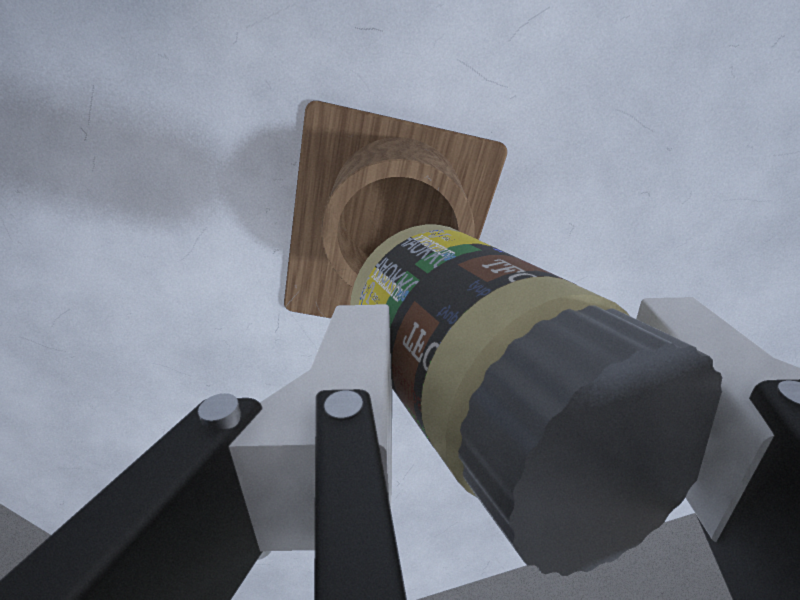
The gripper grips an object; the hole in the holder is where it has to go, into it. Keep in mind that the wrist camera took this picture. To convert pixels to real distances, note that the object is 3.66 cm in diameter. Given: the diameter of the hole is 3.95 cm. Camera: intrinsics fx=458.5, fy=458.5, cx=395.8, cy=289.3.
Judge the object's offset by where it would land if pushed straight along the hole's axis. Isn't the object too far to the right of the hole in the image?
Yes

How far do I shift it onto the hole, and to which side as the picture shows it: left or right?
5.1 mm to the left
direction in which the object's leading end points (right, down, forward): [-0.37, -0.33, 0.87]
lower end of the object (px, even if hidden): [419, 296]
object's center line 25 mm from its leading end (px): [472, 340]
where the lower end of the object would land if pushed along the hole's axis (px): [413, 230]
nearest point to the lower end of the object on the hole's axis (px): [399, 303]

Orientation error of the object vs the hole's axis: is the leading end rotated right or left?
left

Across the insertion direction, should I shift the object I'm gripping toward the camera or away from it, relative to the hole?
I should shift it away from the camera.

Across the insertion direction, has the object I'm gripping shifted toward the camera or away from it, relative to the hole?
It has shifted toward the camera.
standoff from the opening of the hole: 41.7 mm

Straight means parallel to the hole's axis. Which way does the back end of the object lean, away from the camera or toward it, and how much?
Toward the camera, 7.4 degrees.
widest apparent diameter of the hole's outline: 121 px
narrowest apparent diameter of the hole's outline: 111 px
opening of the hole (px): [398, 236]
